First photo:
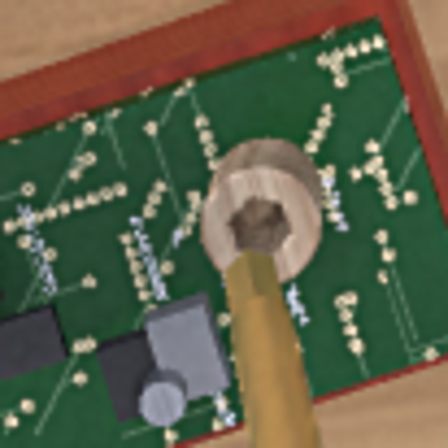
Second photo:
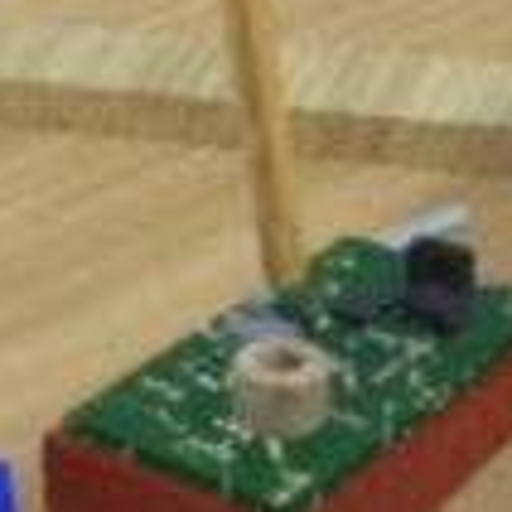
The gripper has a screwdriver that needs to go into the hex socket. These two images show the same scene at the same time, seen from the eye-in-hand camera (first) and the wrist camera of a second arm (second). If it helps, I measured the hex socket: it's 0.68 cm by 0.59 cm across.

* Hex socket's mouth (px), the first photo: [260, 228]
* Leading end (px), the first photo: [250, 276]
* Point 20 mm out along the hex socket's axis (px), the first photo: [241, 323]
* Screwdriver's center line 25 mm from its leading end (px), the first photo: [280, 417]
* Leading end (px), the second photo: [287, 278]
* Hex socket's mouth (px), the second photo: [280, 359]
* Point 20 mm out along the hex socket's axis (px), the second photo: [286, 220]
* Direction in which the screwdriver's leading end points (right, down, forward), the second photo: [0.21, 0.71, 0.67]
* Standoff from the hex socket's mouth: 12.4 mm
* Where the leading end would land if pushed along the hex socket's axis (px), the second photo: [283, 363]
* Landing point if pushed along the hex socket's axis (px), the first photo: [261, 220]
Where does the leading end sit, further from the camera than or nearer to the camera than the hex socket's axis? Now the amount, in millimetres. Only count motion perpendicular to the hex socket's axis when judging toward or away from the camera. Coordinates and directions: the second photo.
Nearer, 0.8 mm
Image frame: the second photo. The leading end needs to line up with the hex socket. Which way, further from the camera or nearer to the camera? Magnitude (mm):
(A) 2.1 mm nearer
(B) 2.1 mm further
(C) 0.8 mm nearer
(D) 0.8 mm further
D
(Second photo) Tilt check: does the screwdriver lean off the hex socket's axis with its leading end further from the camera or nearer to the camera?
Further
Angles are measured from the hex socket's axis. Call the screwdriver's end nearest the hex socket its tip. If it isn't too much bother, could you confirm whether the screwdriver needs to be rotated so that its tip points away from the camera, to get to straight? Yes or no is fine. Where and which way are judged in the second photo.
No
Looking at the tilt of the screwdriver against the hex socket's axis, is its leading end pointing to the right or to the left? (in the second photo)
Right
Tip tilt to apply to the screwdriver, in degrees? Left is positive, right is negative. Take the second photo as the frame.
+9°
